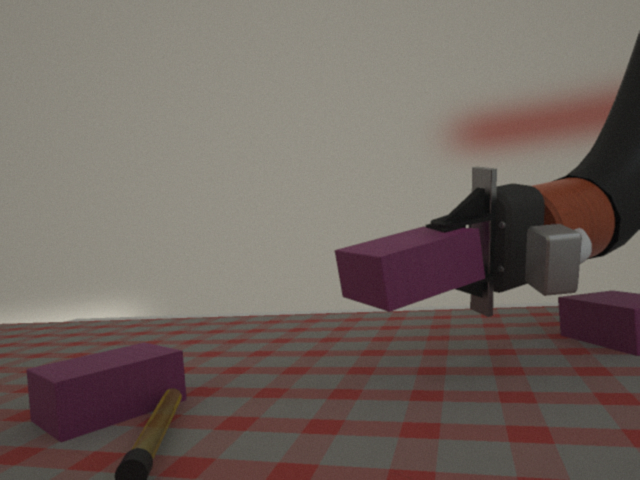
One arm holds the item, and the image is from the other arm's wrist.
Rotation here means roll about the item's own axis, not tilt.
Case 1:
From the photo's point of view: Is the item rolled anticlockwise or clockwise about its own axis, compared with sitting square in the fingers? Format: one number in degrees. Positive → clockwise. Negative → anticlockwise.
-9
